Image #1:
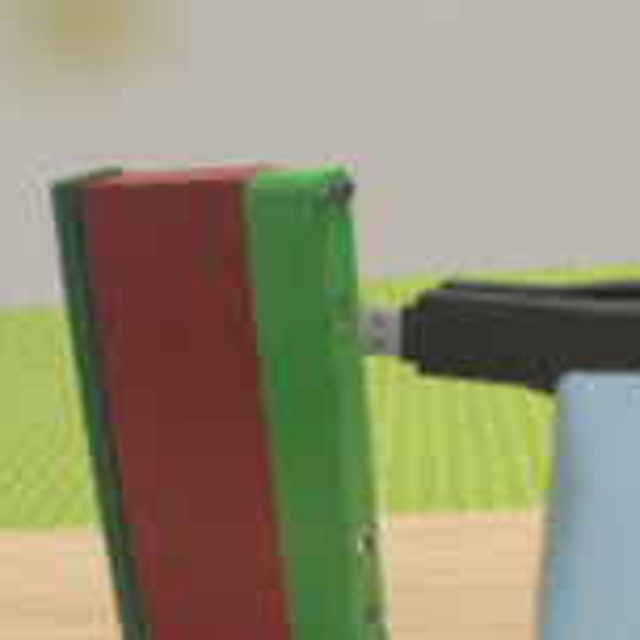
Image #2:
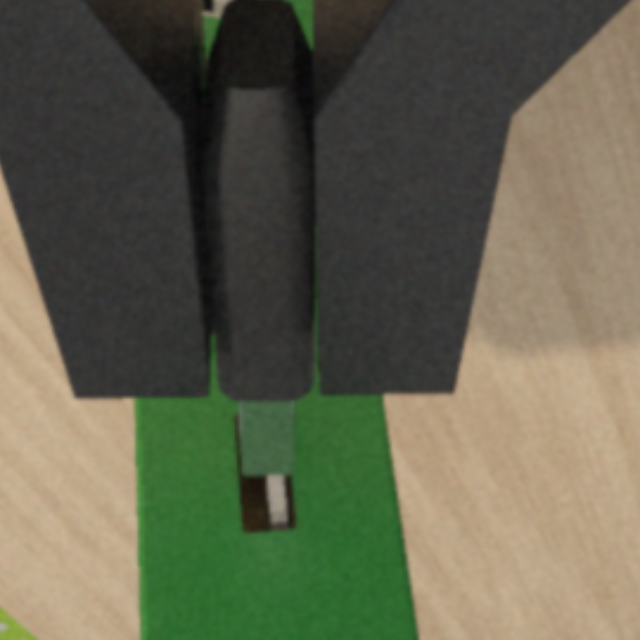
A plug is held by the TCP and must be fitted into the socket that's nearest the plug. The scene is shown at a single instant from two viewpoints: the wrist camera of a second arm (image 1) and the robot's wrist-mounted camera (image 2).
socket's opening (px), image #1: [345, 318]
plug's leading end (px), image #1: [359, 329]
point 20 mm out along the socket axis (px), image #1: [419, 320]
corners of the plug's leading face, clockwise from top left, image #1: [356, 307], [362, 304], [363, 351], [356, 354]
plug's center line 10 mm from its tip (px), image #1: [396, 332]
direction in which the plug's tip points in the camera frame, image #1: [-0.92, -0.09, 0.37]
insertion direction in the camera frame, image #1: [-0.93, -0.05, 0.37]
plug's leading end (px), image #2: [269, 418]
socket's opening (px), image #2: [264, 469]
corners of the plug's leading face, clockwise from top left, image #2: [245, 363], [295, 363], [295, 476], [242, 476]
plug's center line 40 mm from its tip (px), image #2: [258, 71]
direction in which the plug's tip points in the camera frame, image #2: [0.00, 0.68, 0.73]
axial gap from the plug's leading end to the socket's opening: 4.1 mm
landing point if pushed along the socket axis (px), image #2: [270, 443]
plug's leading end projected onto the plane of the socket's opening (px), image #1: [344, 329]

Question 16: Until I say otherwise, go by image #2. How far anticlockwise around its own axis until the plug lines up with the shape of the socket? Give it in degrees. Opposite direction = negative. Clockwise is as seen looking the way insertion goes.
+5

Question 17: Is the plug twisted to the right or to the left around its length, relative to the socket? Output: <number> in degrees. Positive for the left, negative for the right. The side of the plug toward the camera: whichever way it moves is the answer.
+5

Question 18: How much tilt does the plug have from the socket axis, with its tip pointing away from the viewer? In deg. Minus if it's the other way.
-2

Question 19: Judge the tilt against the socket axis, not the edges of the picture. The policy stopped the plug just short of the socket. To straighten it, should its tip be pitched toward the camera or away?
Its tip should be pitched away from the camera.

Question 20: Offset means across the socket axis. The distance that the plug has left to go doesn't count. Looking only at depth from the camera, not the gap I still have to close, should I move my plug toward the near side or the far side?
Toward the near side.

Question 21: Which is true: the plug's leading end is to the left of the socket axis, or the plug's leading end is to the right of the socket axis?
right

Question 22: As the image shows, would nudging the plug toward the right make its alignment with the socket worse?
Yes

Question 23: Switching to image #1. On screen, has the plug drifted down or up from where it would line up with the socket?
Down

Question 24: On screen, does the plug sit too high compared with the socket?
No
